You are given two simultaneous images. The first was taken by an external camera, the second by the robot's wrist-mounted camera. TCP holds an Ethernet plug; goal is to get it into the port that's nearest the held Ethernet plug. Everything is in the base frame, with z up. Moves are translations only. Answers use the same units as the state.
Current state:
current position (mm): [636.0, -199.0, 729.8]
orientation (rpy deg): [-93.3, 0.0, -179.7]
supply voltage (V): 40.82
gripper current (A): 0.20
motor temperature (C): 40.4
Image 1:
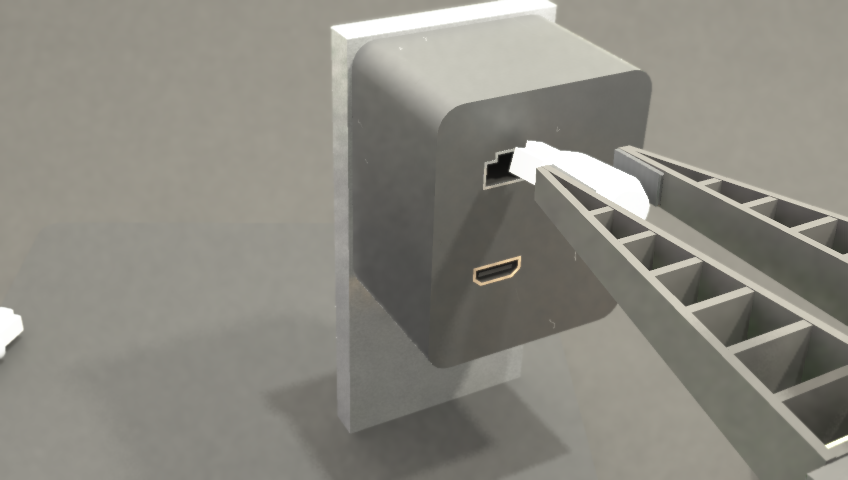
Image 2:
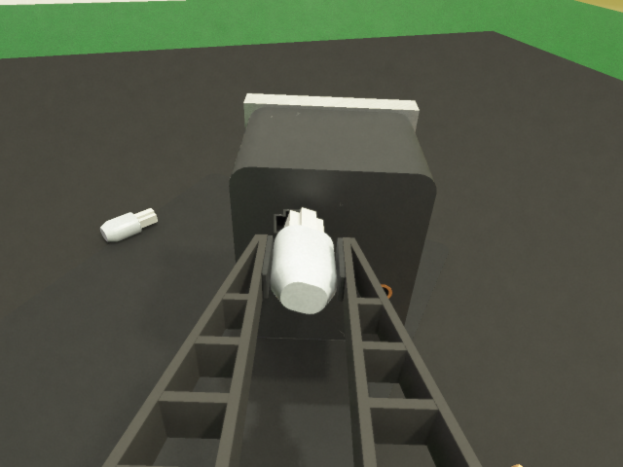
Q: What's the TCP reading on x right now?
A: 636.0
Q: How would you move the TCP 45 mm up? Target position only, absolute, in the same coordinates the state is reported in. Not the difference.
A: [636.0, -199.0, 774.8]
